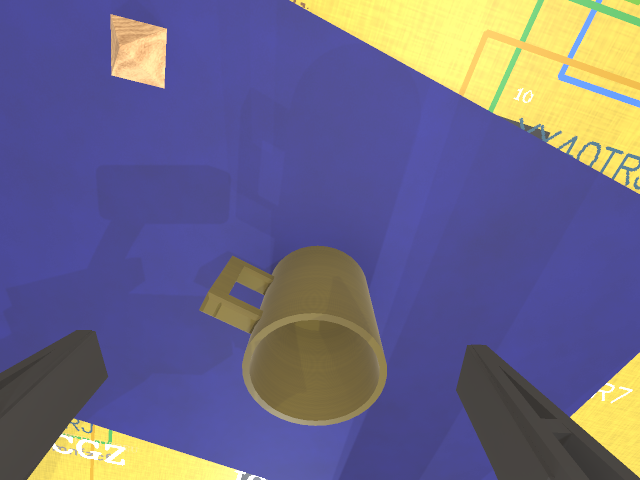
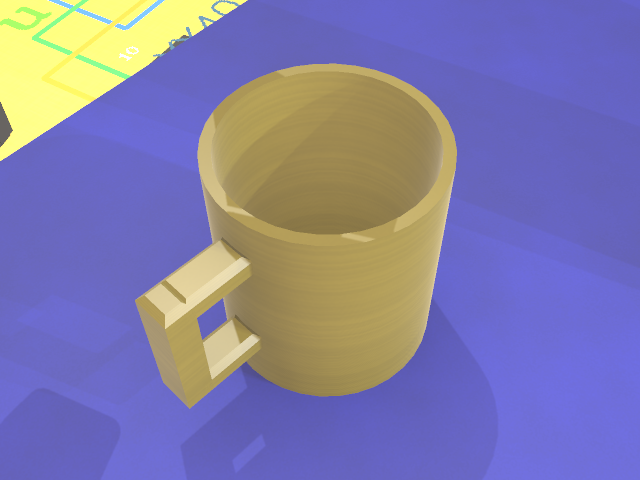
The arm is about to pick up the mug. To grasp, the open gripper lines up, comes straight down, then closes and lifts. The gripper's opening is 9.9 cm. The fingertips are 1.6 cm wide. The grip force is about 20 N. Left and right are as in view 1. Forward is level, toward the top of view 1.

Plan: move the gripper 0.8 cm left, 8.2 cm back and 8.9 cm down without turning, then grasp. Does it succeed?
No

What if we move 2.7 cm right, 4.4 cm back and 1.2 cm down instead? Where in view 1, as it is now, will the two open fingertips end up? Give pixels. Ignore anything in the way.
[229, 429] and [503, 440]

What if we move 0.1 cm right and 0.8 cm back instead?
[115, 377] and [460, 391]
